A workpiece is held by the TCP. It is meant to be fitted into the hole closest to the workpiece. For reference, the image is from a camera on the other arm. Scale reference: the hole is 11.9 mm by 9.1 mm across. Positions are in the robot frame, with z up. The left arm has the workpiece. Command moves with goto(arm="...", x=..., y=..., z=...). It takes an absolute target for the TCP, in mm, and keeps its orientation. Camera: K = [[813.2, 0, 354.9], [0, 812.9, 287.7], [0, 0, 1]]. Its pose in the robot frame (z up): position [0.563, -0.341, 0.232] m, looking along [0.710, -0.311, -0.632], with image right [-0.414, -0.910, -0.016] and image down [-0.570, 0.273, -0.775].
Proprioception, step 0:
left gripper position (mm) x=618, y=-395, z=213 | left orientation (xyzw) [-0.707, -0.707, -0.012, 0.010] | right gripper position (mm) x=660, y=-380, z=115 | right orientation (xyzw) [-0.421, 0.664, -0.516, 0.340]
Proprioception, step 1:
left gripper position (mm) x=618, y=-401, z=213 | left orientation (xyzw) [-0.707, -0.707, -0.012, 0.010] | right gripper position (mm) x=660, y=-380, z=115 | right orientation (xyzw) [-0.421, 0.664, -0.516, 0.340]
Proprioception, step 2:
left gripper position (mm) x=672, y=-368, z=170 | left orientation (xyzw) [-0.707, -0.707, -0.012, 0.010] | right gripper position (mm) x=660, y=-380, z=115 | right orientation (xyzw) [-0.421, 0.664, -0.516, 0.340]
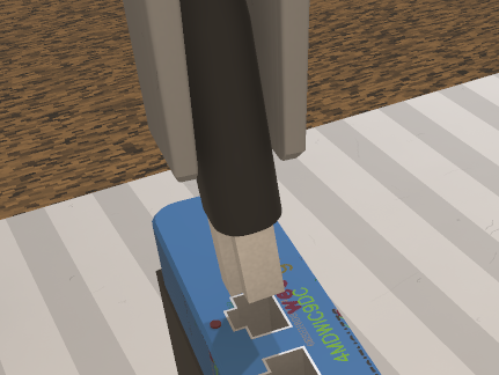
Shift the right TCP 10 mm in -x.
goto(arm="right", x=650, y=-380, z=115)
